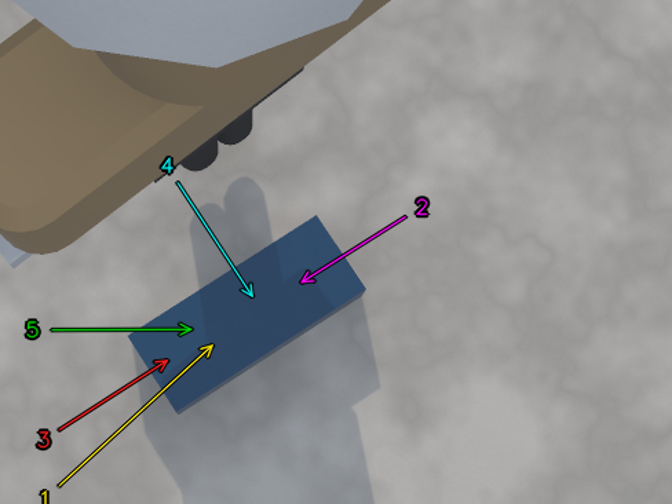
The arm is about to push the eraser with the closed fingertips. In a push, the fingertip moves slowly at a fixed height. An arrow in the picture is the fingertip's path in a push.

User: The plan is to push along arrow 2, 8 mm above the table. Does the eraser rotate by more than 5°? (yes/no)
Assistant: no
